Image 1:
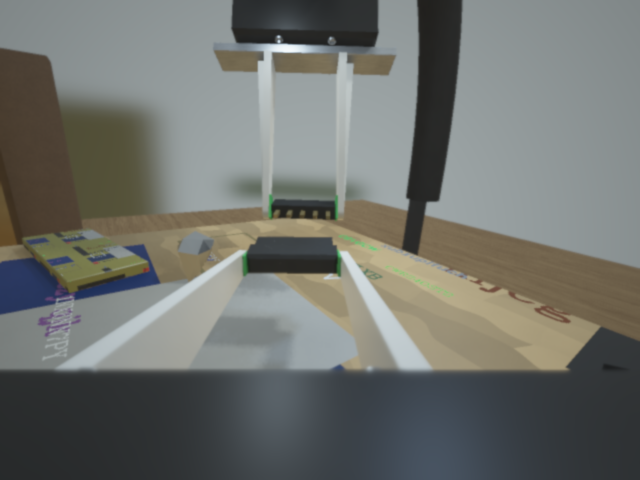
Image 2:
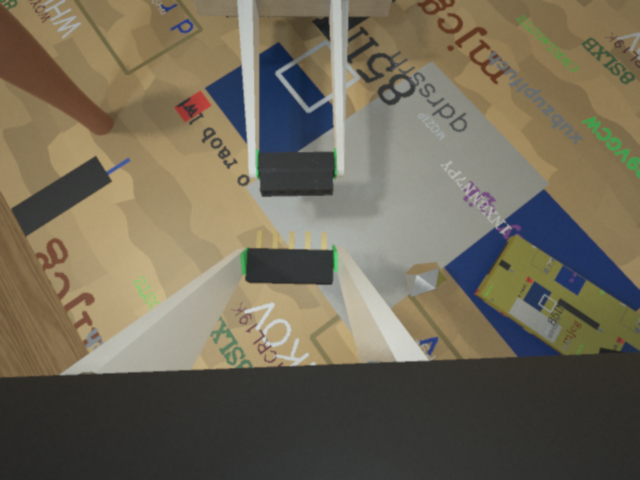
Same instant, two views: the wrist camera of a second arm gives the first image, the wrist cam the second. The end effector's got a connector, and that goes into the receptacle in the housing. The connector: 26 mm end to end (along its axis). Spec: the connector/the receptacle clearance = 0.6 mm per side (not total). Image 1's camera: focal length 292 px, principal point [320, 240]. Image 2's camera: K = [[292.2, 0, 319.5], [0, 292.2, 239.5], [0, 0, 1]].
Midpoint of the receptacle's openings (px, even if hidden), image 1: [295, 243]
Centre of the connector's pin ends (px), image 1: [301, 217]
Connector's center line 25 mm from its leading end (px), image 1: [304, 206]
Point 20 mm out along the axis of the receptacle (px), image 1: [297, 228]
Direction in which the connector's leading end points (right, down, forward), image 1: [-0.03, 0.37, -0.93]
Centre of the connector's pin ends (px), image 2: [292, 231]
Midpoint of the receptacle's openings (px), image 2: [297, 192]
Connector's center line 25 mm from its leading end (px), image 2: [289, 281]
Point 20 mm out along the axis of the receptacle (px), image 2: [297, 226]
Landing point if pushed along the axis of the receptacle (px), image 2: [292, 188]
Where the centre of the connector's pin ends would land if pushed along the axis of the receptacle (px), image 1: [299, 234]
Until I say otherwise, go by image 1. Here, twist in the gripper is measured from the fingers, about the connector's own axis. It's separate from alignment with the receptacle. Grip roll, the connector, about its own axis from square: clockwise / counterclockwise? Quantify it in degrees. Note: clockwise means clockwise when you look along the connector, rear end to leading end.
0°
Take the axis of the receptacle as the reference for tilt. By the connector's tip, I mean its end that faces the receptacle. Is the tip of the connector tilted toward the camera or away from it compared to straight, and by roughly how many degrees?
Toward the camera, 4°
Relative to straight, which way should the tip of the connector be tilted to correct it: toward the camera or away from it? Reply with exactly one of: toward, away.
away
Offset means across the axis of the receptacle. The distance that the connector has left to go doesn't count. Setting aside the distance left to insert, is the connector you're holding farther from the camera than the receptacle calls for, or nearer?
Nearer
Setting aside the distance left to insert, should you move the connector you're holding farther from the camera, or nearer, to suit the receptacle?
Farther
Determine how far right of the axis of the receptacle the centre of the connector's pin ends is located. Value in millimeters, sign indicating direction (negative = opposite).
1.7
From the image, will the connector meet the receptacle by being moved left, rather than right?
Yes
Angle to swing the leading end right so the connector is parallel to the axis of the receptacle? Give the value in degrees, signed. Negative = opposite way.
3
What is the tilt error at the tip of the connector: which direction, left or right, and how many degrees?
Left, 3°
